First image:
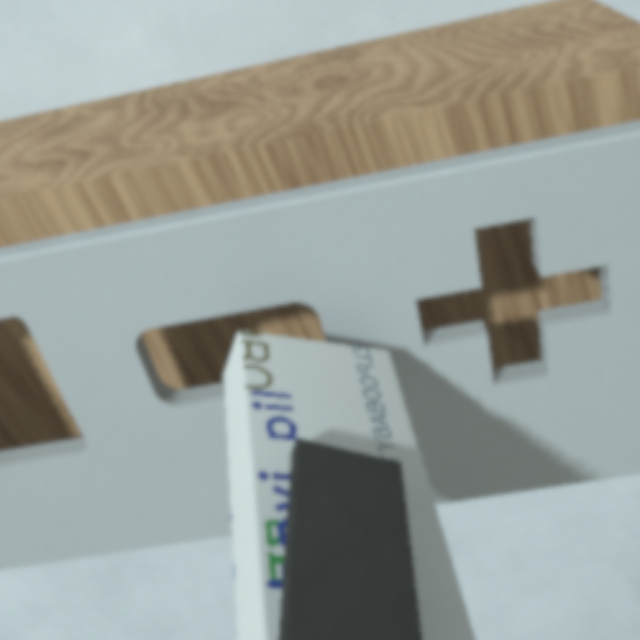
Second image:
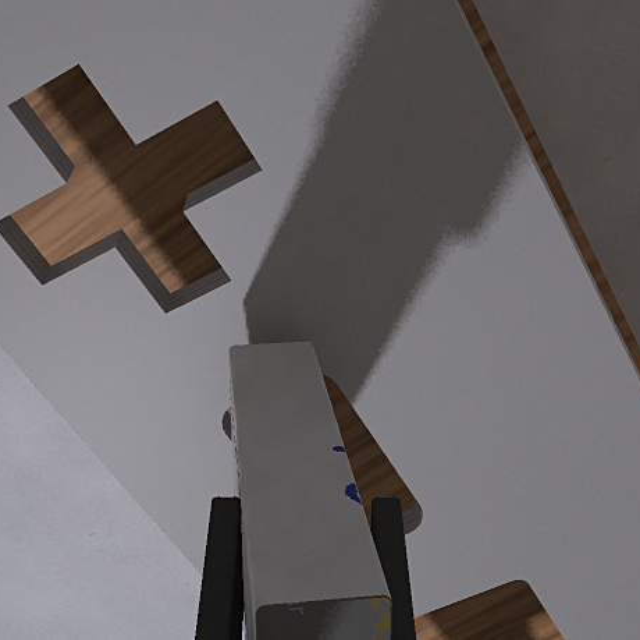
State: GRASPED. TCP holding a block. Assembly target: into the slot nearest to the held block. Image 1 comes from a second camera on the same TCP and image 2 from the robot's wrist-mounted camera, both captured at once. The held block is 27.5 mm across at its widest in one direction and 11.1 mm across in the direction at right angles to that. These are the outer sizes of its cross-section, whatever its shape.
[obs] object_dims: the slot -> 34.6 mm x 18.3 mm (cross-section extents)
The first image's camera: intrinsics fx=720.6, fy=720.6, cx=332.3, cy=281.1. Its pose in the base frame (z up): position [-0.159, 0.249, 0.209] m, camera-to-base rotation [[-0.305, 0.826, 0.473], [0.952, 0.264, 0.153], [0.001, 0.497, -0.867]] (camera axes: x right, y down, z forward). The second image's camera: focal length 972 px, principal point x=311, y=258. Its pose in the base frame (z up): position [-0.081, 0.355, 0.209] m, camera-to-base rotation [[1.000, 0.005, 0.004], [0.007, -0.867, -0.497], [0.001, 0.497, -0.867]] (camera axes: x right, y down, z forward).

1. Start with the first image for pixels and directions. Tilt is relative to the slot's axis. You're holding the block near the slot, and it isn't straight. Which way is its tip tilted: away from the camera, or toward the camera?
toward
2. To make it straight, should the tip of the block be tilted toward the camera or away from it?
The tip should be tilted 8.7° away from the camera.
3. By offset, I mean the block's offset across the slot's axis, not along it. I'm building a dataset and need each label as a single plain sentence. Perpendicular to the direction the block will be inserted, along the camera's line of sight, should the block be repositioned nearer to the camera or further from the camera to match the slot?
It should be repositioned further from the camera.
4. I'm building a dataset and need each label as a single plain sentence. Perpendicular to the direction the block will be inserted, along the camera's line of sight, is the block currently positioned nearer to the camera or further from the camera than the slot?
It is positioned nearer to the camera.
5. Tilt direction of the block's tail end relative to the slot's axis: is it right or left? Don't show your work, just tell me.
Right
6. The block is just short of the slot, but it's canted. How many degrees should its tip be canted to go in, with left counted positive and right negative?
-10.0°
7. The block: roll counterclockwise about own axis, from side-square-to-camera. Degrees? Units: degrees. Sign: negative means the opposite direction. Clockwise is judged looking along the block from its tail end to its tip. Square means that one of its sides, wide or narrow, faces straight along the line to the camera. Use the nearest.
-24.1
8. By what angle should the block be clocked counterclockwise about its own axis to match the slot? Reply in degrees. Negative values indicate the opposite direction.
29.7
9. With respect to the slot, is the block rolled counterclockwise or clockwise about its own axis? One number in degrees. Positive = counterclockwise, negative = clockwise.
-29.7
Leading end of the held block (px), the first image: x=307, y=363
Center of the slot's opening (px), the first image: x=234, y=356
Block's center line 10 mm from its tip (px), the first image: x=315, y=407
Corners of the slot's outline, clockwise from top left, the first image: x=128, y=332, x=314, y=298, x=336, y=379, x=161, y=409
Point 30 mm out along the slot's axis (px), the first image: x=210, y=474
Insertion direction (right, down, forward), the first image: [0.00, -0.50, 0.87]
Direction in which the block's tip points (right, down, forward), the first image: [-0.15, -0.63, 0.76]
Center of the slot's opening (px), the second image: x=325, y=471
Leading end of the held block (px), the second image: x=273, y=436
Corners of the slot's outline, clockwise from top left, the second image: x=210, y=414, x=322, y=363, x=432, y=523, x=328, y=565
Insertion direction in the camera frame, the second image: [0.00, -0.50, 0.87]
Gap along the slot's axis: 7 mm
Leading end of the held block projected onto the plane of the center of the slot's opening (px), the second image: x=274, y=405
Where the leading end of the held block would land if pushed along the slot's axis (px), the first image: x=308, y=341
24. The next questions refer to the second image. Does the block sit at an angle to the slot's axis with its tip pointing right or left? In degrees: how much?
6.7 deg left
